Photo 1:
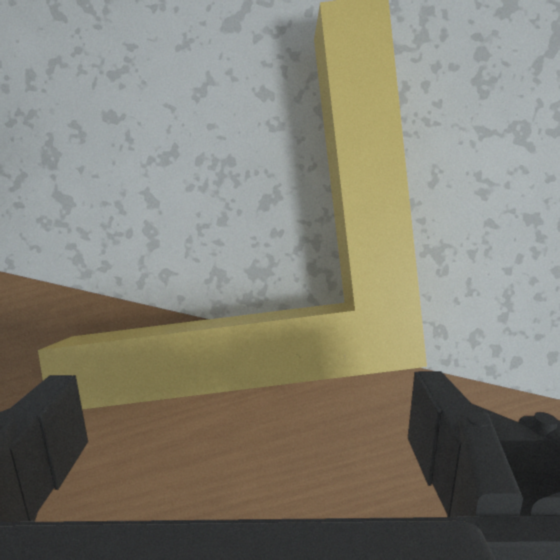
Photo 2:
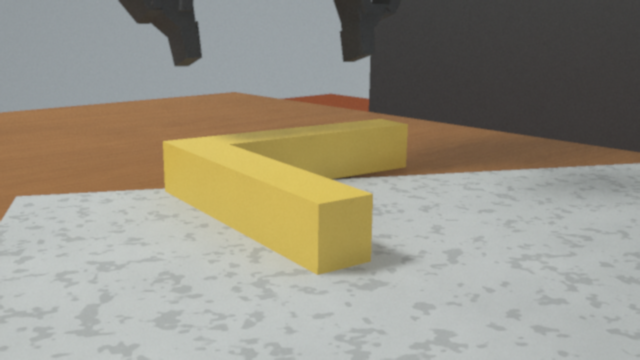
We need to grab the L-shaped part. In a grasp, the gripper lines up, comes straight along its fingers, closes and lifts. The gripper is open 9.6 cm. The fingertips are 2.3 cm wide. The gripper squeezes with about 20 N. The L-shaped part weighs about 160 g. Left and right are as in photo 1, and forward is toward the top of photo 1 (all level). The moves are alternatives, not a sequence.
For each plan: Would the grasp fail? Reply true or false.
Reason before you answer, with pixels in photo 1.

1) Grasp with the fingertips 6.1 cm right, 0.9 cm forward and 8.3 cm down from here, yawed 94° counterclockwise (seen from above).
Open fingertips: [376, 229] and [391, 423]
Their height above the table: -1.6 cm
Way in: a finger hits the L-shaped part at [411, 221].
Answer: true

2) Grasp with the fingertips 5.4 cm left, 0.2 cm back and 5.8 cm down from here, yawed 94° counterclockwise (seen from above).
Open fingertips: [118, 251] and [143, 470]
Their height above the table: 1.0 cm
Way in: clear.
The fingers overlap it by 2.1 cm from their tips.
Width at the pads: 2.5 cm
Once gripped, the pads press on it head-on.
Weight: about 160 g
Center of mass: [291, 270]
The pads can hold that.
Answer: false

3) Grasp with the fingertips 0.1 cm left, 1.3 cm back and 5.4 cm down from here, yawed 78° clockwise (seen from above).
Open fingertips: [228, 280] and [277, 498]
Their height above the table: 1.4 cm
Way in: clear.
The fingers overlap it by 1.7 cm from their tips.
Width at the pads: 2.7 cm
Once gripped, the pads press on it head-on.
Weight: about 160 g
Center of mass: [291, 270]
The pads can hold that.
Answer: false

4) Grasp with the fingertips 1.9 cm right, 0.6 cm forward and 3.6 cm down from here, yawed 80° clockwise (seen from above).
Open fingertips: [281, 232] and [328, 479]
Their height above the table: 3.2 cm
Way in: clear.
Between the pads: nothing. They close 0.2 cm short of it.
Answer: true

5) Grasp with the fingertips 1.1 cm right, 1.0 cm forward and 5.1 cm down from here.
Open fingertips: [166, 338] and [399, 336]
Their height above the table: 1.7 cm
Way in: a finger hits the L-shaped part at [158, 380].
Answer: true
